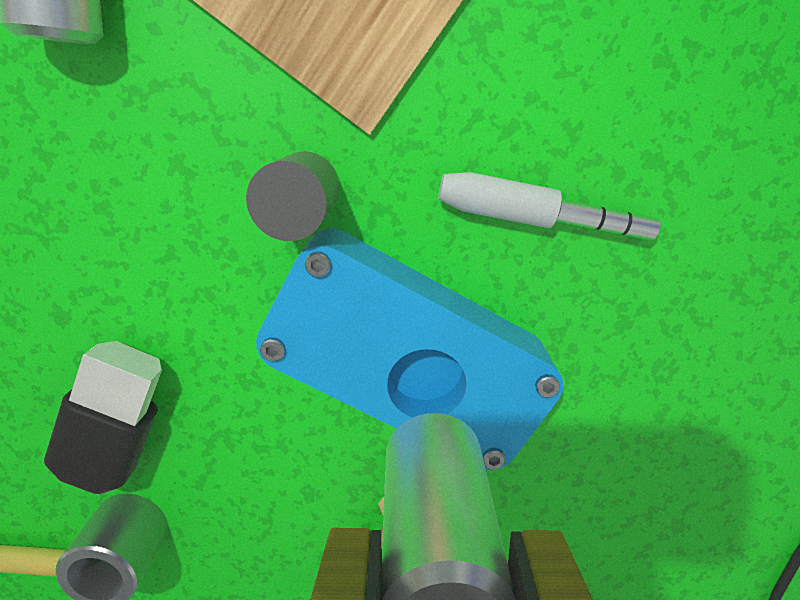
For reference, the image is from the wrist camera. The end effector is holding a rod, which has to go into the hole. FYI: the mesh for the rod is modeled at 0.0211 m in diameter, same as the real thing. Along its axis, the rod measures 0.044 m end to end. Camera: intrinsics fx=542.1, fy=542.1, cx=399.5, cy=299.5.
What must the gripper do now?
It's lined up and straight, so guide it straight in.
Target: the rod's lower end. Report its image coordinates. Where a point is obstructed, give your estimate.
(432, 449)
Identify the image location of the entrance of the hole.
(426, 385)
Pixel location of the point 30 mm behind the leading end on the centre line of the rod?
(442, 552)
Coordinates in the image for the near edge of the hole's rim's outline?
(423, 349)
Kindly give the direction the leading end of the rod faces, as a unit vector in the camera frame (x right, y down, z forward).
[0.00, -0.34, 0.94]
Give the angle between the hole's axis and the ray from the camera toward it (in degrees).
29 degrees
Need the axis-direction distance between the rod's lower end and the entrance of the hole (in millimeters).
30.2 mm
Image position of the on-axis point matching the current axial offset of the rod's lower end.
(432, 450)
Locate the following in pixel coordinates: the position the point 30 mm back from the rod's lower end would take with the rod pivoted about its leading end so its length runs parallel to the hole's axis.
(441, 552)
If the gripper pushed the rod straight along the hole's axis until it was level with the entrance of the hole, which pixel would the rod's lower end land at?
(427, 384)
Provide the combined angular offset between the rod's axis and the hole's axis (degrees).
0 degrees
